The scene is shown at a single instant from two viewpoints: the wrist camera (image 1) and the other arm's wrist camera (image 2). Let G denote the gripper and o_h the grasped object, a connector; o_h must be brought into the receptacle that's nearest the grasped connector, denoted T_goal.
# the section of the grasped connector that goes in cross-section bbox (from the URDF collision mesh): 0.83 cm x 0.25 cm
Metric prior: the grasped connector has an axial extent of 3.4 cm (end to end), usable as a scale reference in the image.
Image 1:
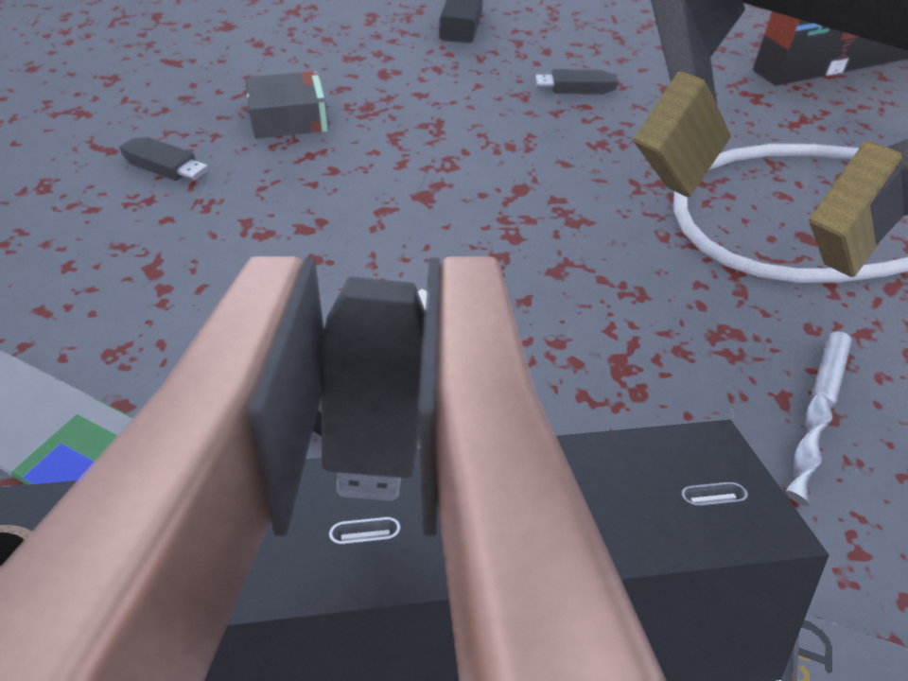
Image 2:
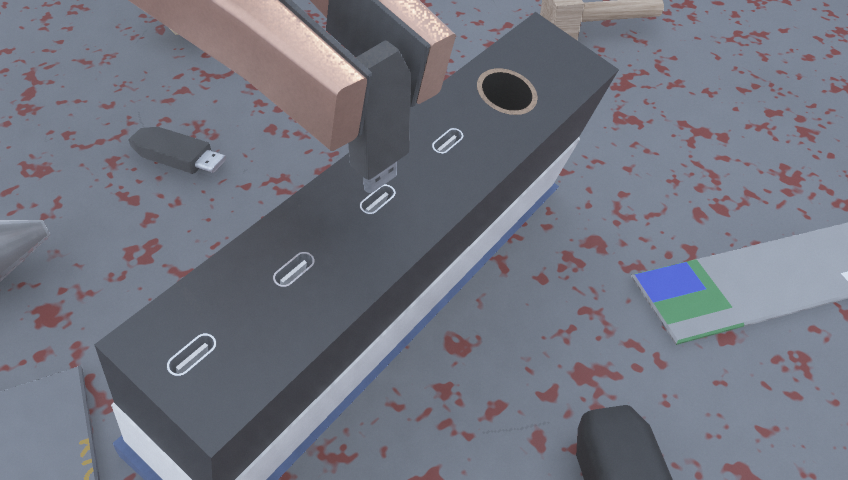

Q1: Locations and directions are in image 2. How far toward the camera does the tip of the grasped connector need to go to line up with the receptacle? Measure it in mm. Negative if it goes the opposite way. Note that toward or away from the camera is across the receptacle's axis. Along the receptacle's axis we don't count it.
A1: -0.8
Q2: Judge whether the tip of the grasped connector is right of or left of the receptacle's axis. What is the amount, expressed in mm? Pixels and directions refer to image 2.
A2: 0.4 mm left
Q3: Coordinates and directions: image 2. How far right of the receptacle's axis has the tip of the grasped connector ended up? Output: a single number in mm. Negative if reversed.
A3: -0.4
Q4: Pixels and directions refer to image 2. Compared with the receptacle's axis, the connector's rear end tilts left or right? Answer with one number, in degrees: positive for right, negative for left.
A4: -11
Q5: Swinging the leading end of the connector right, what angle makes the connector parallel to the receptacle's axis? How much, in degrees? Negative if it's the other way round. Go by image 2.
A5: -11
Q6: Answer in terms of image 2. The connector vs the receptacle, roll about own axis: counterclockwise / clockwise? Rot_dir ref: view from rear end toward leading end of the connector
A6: clockwise
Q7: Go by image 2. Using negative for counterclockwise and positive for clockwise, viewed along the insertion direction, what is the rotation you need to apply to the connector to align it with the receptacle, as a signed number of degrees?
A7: -8°
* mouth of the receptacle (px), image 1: [364, 530]
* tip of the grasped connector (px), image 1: [367, 492]
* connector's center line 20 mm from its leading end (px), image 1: [374, 385]
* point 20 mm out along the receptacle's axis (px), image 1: [353, 416]
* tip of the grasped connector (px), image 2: [380, 181]
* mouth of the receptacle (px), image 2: [377, 199]
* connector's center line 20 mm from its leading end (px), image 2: [378, 112]
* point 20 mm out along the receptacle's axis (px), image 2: [395, 138]
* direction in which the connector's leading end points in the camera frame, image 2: [-0.03, 0.58, 0.82]
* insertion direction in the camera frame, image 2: [-0.22, 0.55, 0.81]
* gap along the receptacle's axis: 7.0 mm
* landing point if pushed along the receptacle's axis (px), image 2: [375, 201]
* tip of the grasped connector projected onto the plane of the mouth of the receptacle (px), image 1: [371, 529]
